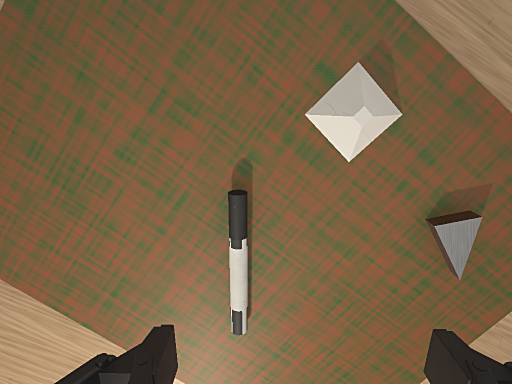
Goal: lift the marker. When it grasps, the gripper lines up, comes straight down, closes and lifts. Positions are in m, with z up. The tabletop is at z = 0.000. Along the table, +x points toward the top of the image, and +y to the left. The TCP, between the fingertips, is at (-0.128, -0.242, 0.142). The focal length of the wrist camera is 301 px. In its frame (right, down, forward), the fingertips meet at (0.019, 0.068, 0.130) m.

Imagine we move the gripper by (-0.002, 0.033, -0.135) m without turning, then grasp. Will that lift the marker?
Yes

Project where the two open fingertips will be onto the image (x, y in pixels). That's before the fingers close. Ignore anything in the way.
(181, 223) and (306, 224)
